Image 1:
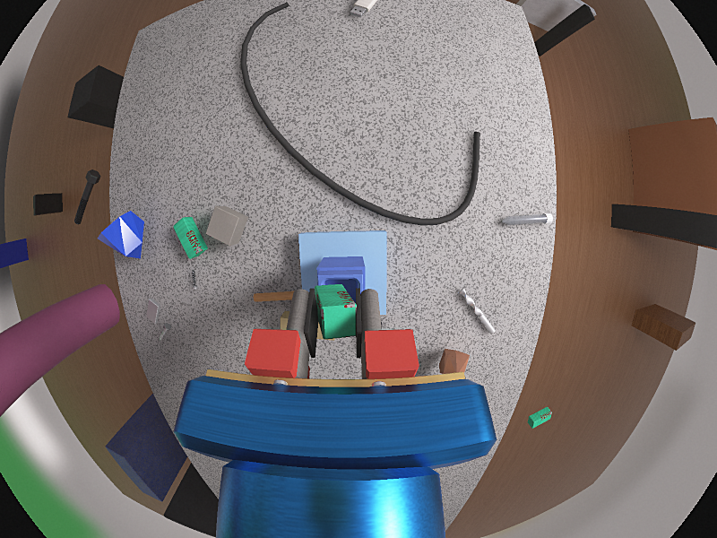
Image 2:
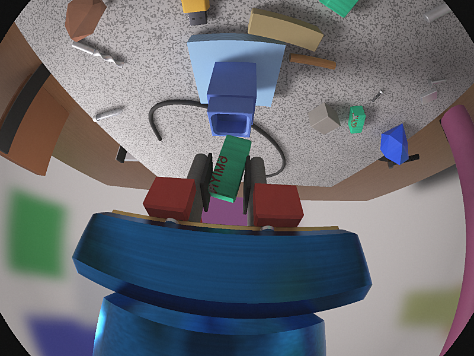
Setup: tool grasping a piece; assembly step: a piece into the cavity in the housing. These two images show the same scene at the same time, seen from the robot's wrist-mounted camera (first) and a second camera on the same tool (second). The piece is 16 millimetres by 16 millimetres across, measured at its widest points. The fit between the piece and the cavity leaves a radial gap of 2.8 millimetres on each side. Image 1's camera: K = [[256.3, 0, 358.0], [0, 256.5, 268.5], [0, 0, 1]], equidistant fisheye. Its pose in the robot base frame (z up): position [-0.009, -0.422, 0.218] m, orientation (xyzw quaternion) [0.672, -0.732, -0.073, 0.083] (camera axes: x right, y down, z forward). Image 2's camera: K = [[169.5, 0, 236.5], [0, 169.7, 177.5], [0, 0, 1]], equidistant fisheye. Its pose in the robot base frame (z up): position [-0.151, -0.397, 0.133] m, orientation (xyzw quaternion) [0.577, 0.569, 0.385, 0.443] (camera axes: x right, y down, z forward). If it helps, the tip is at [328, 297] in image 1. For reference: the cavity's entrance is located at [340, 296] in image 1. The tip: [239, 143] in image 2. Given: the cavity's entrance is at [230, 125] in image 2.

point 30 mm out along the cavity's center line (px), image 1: [338, 315]
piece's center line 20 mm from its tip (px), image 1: [334, 309]
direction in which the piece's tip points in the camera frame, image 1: [-0.24, -0.20, 0.95]
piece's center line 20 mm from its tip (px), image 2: [229, 170]
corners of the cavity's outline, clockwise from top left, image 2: [212, 115], [247, 116], [245, 135], [215, 133]
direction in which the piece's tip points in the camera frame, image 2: [0.28, -0.91, 0.29]
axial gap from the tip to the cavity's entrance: 11 mm
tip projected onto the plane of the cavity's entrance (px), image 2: [239, 129]
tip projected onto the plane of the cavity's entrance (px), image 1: [330, 291]

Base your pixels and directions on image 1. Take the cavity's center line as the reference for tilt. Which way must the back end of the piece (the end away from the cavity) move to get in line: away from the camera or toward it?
Away from the camera

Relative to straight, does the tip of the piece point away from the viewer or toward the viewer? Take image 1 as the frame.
away

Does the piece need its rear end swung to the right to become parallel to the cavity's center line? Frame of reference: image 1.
no

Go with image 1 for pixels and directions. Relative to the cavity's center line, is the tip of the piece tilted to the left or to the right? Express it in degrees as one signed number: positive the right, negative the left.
-12.3

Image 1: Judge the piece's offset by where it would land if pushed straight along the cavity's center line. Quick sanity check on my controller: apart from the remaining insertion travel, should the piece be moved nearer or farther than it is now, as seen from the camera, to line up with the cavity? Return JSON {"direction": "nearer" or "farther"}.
{"direction": "farther"}

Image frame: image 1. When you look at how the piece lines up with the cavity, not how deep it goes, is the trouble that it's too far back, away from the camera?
No

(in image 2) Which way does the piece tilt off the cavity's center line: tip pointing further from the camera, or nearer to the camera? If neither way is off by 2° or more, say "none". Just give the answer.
none
